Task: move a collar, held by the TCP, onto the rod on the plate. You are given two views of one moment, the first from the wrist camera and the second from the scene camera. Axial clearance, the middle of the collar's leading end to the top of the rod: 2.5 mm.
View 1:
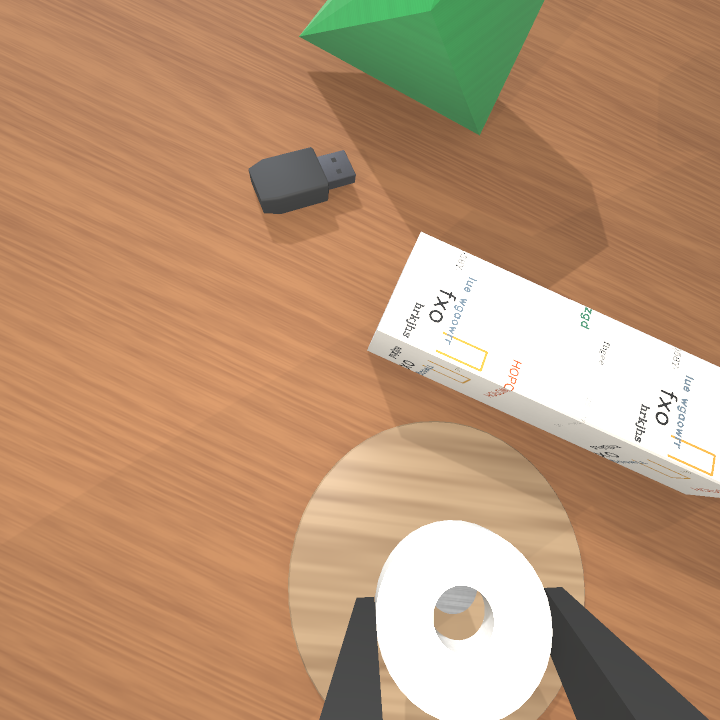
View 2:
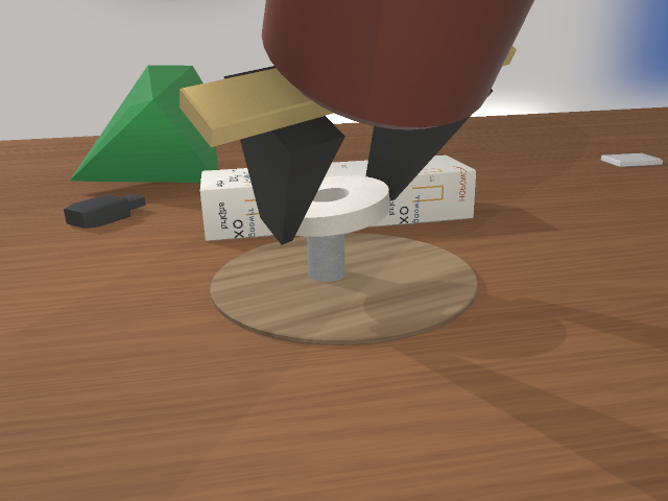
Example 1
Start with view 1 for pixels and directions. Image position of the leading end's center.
(456, 607)
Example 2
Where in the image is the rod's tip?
(452, 584)
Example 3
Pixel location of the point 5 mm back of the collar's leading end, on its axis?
(461, 616)
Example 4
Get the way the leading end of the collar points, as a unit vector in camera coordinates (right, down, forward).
[0.00, 0.24, 0.97]
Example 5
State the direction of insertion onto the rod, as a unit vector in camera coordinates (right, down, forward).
[-0.12, 0.25, 0.96]
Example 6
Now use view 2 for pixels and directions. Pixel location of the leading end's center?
(331, 213)
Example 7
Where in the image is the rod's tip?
(325, 217)
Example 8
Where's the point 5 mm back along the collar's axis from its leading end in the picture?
(329, 199)
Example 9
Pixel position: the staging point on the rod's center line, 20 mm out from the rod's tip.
(323, 160)
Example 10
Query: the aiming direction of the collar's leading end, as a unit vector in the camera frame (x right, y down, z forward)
[0.12, 0.90, 0.41]
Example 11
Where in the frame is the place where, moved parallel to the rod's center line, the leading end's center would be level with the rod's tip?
(331, 220)
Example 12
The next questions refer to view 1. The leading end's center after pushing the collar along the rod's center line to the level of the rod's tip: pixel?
(452, 603)
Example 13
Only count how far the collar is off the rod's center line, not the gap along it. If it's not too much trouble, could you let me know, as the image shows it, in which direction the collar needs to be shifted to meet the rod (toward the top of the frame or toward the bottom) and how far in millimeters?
Toward the top of the frame, 4 mm
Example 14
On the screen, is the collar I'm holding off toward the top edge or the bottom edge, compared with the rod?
bottom
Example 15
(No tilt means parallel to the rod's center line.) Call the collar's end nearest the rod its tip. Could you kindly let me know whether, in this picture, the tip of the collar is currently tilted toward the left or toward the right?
The tip is tilted toward the right.
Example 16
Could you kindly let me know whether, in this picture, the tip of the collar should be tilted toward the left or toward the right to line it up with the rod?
The tip should be tilted toward the left.
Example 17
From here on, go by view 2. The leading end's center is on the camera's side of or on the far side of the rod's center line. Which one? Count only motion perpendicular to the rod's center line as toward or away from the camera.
Camera's side
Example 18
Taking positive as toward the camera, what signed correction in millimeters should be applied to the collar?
-4 mm
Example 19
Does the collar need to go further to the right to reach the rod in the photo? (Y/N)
N
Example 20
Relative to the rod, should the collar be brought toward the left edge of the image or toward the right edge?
It should be brought toward the left edge.
